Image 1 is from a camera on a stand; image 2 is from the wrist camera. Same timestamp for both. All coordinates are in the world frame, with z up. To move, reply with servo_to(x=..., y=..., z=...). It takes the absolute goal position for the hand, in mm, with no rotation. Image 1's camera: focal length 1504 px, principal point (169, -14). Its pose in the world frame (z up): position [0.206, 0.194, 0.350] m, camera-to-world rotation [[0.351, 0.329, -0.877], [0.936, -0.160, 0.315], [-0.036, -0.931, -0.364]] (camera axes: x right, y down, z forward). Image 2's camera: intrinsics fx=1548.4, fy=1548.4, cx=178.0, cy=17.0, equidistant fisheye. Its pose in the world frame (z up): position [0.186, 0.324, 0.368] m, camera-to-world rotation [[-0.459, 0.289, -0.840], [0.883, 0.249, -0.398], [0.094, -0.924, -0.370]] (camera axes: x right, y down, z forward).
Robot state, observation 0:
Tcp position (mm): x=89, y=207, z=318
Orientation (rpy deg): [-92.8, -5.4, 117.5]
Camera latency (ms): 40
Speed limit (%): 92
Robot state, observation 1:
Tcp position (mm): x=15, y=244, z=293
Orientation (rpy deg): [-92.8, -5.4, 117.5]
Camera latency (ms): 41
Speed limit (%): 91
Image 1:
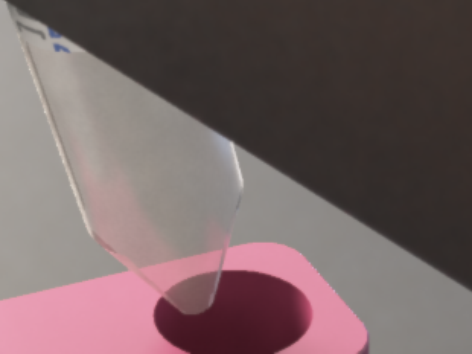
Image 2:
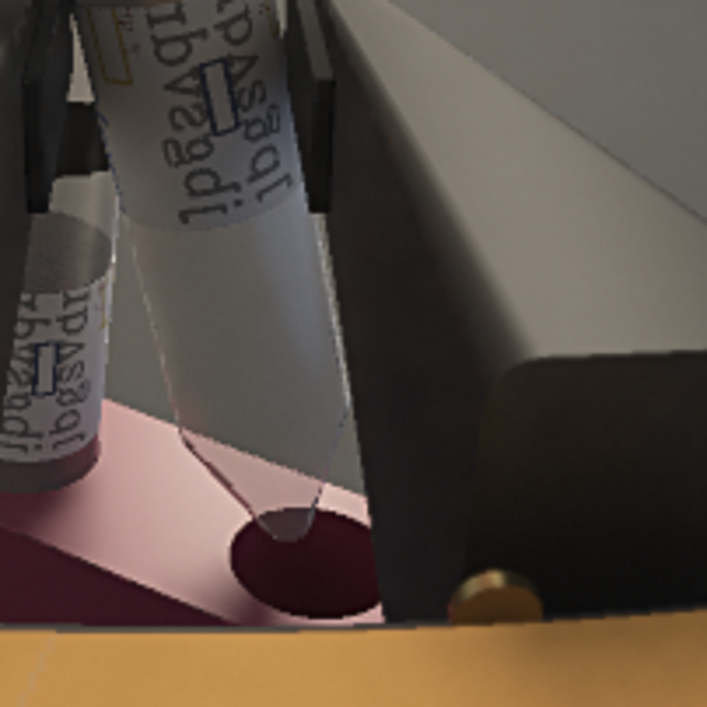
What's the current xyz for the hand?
x=15, y=244, z=293
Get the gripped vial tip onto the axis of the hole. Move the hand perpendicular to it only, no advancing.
servo_to(x=17, y=250, z=293)
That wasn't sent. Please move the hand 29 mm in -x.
servo_to(x=-14, y=244, z=293)
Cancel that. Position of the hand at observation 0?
x=89, y=207, z=318
